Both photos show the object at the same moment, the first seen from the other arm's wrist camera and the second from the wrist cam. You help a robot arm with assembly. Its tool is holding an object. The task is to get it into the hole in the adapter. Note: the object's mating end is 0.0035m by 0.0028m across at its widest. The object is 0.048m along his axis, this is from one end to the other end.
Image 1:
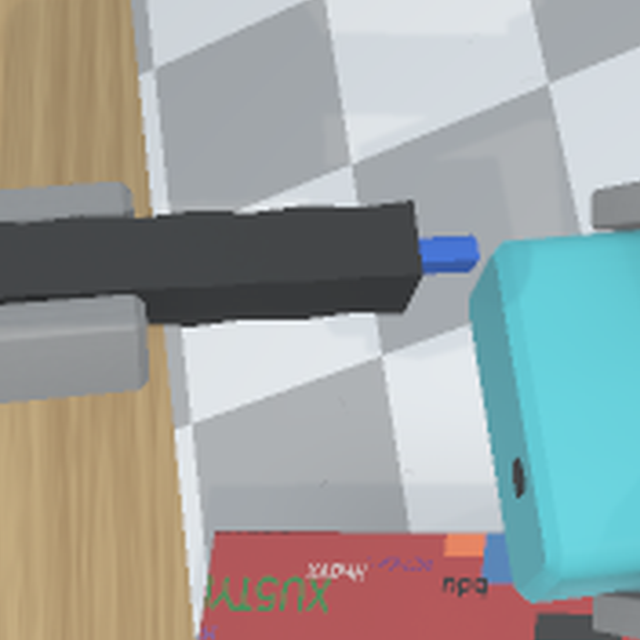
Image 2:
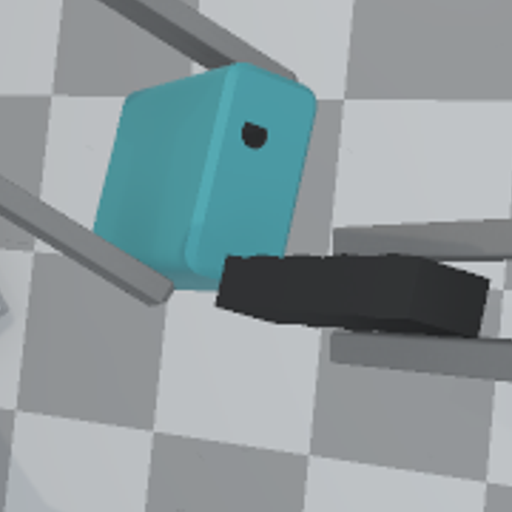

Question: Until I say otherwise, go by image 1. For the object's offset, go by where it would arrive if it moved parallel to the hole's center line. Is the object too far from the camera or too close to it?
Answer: Too far from the camera, by 7.8 mm.
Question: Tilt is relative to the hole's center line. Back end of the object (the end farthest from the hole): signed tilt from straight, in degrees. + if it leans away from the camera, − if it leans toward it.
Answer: -2°
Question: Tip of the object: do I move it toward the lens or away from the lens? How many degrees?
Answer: Toward the lens, 2°
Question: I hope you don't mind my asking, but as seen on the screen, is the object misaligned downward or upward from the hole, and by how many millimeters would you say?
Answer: Upward, 19.8 mm
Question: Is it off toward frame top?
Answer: Yes
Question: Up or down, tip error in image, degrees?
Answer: Down 2°
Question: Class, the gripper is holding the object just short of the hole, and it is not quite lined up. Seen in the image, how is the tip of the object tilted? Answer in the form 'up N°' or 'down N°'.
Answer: down 2°
